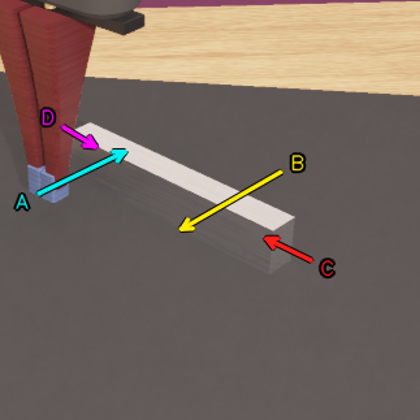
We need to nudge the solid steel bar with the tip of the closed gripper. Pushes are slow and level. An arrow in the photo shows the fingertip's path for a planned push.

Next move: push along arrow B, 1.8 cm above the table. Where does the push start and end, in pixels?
From [280, 172] to [181, 229]

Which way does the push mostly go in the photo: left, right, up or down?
left

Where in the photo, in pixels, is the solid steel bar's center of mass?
[173, 193]

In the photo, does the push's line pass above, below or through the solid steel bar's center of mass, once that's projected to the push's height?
Below it

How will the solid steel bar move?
It slides, and turns clockwise by about 35° (seen from above).
